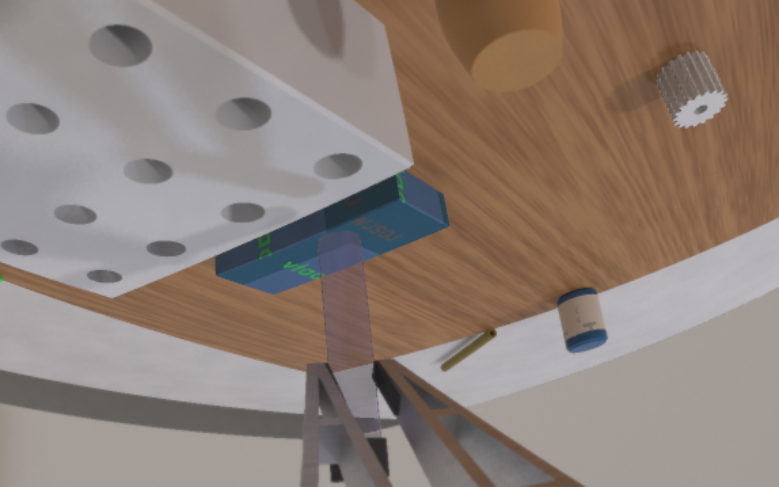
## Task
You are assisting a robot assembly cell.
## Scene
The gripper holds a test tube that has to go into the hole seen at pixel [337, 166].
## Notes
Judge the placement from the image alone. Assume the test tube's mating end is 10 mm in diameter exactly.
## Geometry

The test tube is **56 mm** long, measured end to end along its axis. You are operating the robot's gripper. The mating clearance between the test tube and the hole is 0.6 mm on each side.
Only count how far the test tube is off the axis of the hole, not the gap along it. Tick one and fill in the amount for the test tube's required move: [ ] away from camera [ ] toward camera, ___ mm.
Toward camera, 13.0 mm

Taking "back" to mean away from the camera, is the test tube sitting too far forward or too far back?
too far back

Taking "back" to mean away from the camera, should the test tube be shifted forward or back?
forward

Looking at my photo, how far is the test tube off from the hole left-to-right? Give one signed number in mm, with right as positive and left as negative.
-1.7 mm

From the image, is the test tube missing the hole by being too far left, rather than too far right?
Yes
